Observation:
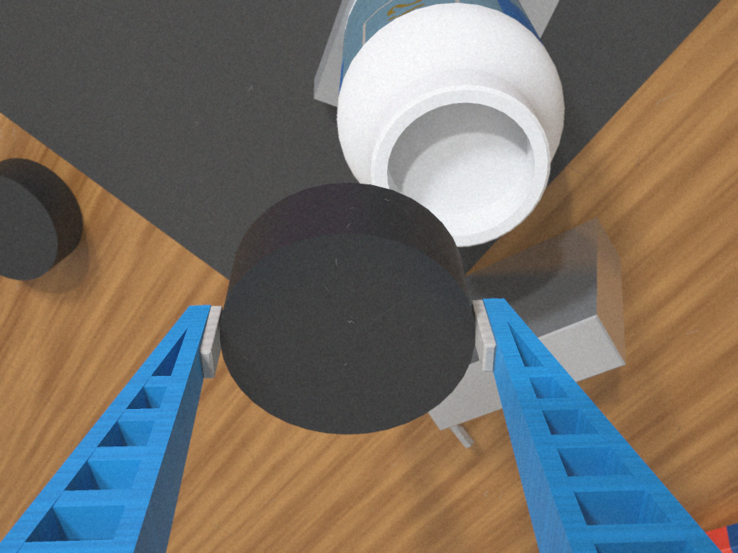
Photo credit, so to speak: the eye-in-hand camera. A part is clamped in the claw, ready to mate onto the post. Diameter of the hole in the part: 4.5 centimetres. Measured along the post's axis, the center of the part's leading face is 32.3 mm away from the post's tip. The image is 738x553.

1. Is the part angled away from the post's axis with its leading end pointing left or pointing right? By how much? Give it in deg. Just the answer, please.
Left, 1 degree
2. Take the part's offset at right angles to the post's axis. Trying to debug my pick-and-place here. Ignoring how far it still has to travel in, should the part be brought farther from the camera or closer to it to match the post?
Closer
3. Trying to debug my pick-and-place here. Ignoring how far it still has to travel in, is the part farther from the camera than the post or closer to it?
Farther
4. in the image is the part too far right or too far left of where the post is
too far left
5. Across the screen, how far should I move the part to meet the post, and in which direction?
27.4 mm to the right
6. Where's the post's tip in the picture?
x=460, y=172
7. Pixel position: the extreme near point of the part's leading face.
x=335, y=182
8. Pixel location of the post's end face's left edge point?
x=374, y=179
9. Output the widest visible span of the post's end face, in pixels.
174 px
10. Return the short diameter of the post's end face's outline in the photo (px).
154 px
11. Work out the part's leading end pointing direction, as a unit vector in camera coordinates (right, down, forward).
[-0.02, -0.56, 0.83]
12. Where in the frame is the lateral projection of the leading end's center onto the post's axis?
x=475, y=242
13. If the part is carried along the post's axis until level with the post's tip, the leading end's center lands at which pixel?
x=351, y=211
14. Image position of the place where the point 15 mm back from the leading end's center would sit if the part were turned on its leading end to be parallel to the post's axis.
x=346, y=327
